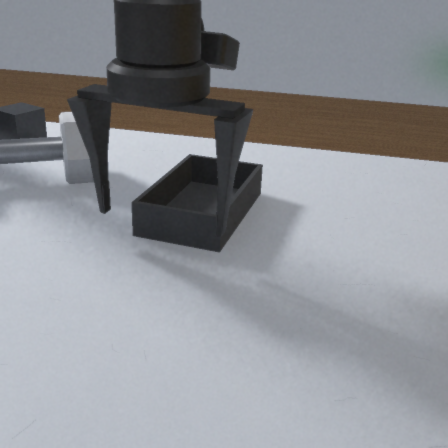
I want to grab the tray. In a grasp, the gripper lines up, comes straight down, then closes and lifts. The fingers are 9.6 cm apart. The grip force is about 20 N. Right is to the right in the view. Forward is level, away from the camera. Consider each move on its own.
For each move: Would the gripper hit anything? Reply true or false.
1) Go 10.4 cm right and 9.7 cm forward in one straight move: true
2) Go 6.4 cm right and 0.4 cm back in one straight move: true
